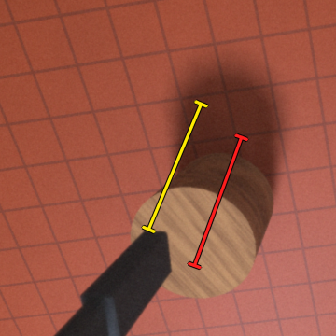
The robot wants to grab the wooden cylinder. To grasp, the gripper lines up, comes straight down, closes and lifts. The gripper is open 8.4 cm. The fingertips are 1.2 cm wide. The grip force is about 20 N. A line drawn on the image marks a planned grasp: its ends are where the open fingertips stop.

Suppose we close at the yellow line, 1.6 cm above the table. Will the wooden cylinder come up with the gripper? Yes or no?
No
